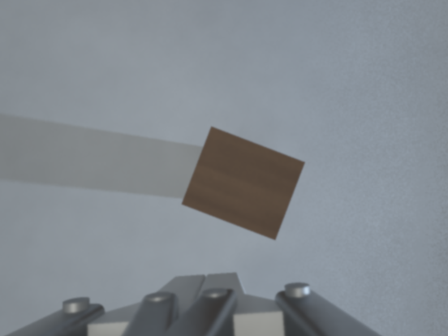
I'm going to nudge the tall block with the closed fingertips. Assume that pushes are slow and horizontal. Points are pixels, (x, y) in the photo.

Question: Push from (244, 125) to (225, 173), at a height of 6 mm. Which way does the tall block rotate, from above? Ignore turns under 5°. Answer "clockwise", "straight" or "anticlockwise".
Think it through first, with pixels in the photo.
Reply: In the photo, it goes mostly down.
The center of mass is at (241, 179).
The push's line passes left of the center of mass.
Pushing down, left of the center of mass, turns it counterclockwise.
Answer: anticlockwise
